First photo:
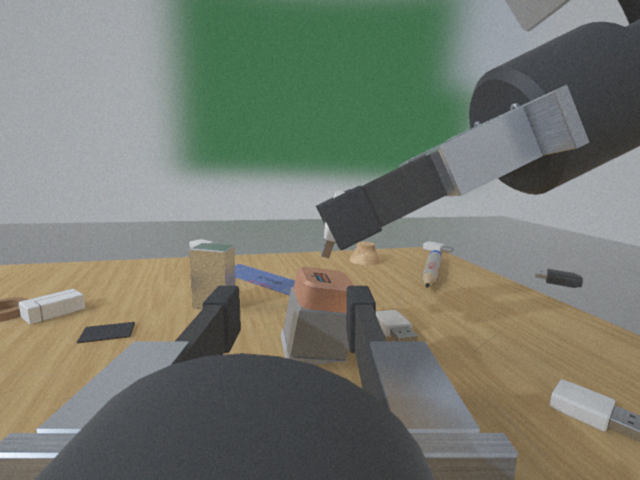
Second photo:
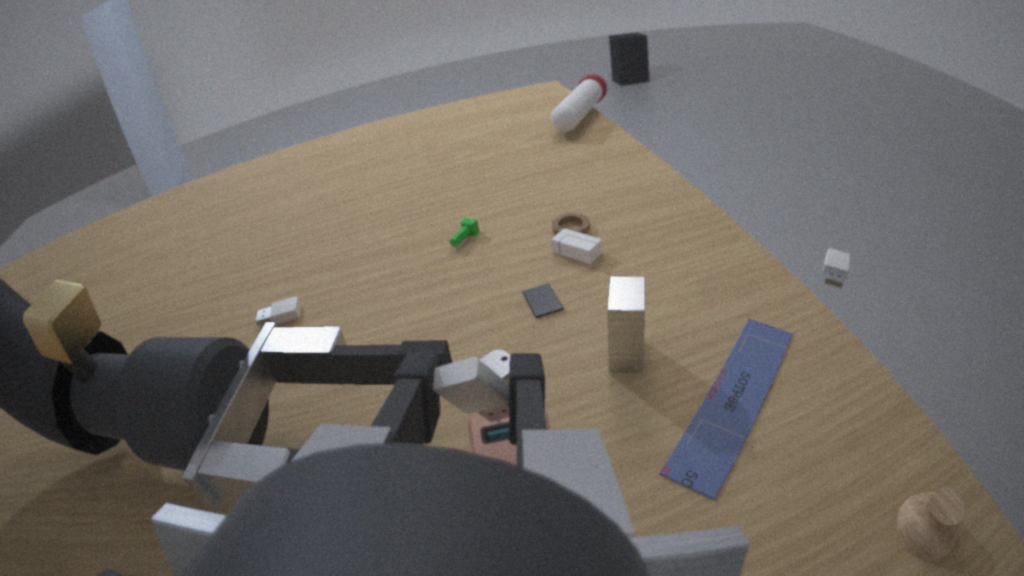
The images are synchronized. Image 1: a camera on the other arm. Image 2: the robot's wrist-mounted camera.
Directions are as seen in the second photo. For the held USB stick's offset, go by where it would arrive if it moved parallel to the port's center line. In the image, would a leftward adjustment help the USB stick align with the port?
Yes
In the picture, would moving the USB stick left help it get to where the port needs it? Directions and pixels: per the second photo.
Yes
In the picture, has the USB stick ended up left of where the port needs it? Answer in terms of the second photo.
No
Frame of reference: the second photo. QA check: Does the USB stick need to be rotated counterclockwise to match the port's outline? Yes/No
Yes
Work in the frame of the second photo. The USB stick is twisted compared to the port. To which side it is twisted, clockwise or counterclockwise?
Clockwise
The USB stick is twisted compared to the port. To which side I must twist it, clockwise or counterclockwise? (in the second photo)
Counterclockwise
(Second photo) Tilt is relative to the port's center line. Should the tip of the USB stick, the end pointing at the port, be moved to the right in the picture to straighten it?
No
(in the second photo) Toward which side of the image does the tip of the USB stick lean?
Right
